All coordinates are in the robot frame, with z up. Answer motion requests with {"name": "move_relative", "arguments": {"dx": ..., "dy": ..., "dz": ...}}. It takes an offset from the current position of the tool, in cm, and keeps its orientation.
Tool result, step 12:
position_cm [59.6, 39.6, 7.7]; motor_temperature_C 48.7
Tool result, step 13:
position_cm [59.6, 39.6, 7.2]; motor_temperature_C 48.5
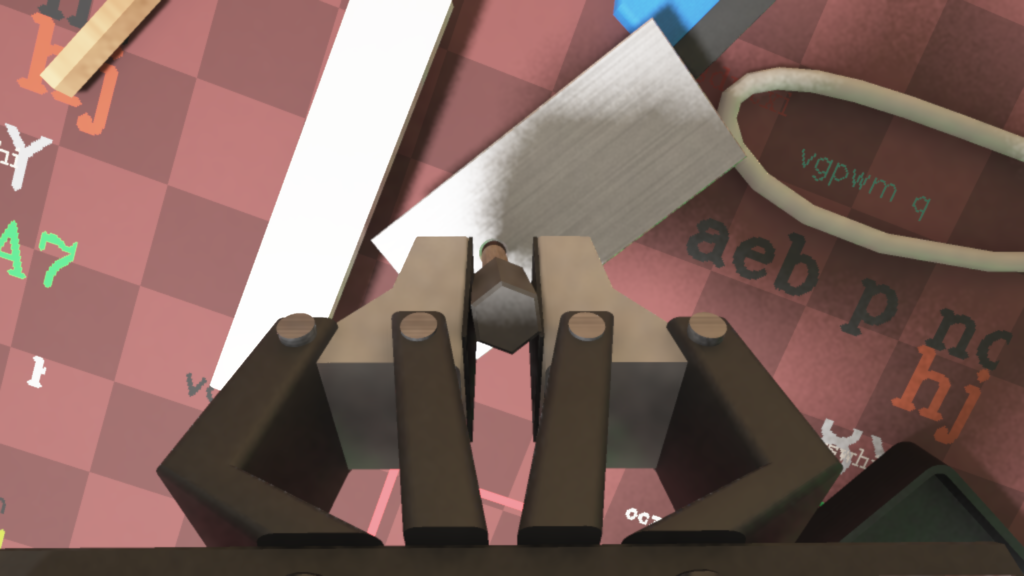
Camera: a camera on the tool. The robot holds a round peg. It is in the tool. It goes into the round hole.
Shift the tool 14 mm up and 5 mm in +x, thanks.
{"name": "move_relative", "arguments": {"dx": 0.5, "dy": 0.0, "dz": 1.4}}
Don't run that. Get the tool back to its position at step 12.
{"name": "move_relative", "arguments": {"dx": 0.0, "dy": 0.0, "dz": 0.5}}
